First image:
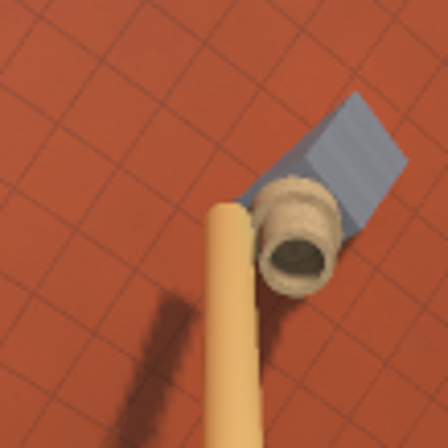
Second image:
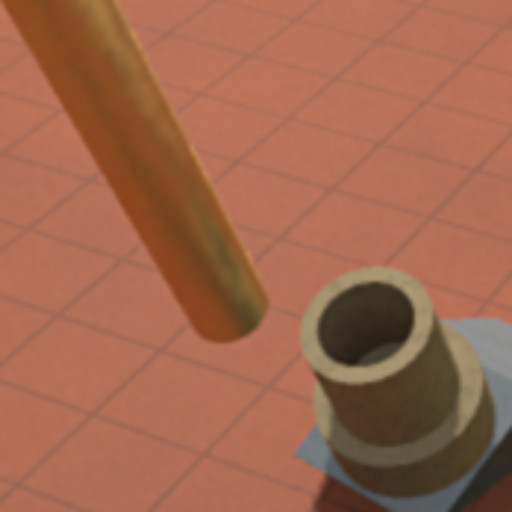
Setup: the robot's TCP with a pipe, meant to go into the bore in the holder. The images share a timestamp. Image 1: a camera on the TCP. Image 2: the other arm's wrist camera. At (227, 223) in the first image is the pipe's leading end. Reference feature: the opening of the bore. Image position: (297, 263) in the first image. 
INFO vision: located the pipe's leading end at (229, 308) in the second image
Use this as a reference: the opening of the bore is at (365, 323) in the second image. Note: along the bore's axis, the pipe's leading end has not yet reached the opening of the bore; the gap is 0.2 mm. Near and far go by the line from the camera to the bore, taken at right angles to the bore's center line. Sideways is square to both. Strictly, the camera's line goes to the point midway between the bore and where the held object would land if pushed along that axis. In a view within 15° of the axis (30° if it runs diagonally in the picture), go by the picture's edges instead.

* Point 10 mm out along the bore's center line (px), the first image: (299, 291)
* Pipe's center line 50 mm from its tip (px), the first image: (230, 389)
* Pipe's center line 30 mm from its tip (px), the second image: (114, 100)
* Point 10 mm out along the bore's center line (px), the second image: (335, 259)
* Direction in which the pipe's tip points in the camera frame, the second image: [0.29, 0.53, 0.80]
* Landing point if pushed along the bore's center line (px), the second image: (230, 309)
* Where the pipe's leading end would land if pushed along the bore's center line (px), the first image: (227, 223)
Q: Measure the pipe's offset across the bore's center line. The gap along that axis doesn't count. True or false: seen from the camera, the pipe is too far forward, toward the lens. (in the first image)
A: True
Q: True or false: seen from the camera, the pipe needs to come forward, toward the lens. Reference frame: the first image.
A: False
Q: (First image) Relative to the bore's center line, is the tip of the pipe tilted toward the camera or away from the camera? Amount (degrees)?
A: Toward, 1°
